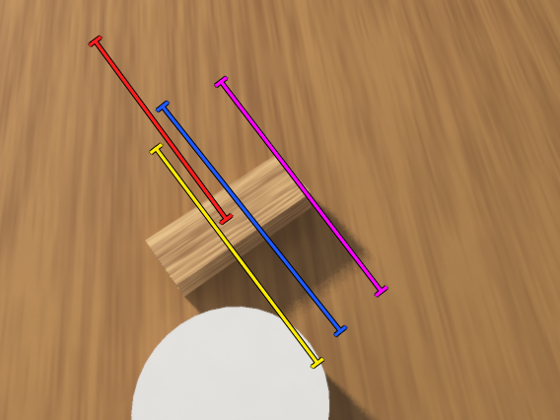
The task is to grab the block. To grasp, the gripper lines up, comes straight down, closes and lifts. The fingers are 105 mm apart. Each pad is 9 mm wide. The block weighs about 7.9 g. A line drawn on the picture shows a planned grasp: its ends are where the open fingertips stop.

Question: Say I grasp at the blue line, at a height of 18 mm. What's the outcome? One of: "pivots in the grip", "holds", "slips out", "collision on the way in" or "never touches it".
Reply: never touches it
